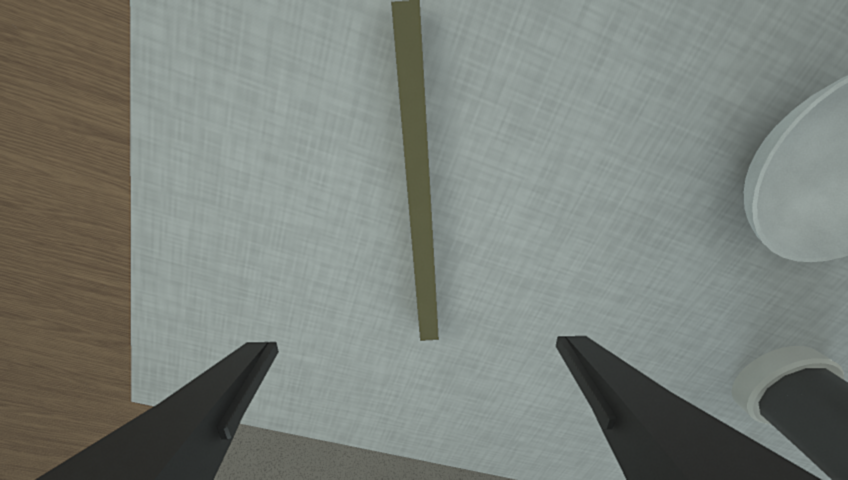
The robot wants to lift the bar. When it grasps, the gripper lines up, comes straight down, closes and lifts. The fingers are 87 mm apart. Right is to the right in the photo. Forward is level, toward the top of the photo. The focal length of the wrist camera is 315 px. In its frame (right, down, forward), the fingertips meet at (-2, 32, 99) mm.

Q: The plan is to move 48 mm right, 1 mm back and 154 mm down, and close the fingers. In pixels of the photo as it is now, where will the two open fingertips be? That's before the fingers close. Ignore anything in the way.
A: (422, 205) and (535, 204)

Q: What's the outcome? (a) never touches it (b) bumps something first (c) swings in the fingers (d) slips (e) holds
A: b

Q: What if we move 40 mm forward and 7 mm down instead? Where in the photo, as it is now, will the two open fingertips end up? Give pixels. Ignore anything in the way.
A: (262, 217) and (568, 213)

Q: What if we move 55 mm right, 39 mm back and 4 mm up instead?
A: (451, 436) and (693, 430)

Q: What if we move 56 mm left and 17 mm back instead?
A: (115, 390) and (381, 384)

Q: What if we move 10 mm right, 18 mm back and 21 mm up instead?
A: (296, 451) and (610, 442)
